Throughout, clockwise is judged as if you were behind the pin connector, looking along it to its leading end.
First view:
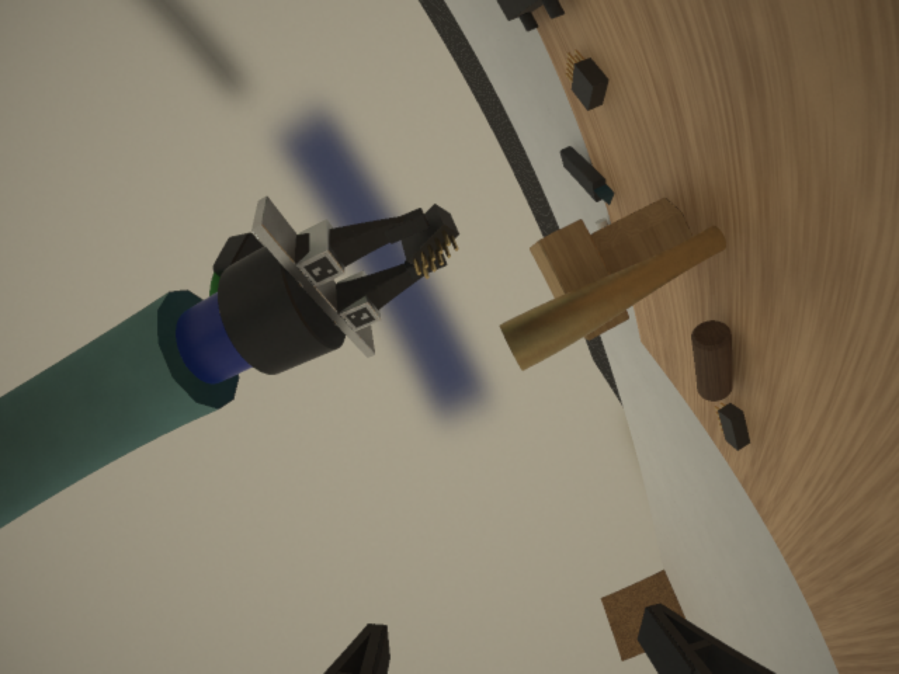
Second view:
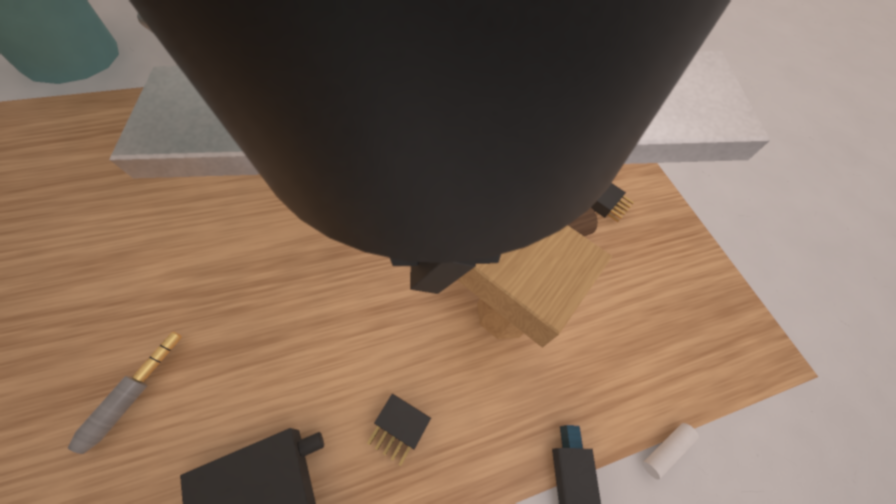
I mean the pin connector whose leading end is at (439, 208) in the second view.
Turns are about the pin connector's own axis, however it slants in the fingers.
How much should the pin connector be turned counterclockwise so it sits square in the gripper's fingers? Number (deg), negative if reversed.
+27.8
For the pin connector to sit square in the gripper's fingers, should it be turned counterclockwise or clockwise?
Counterclockwise
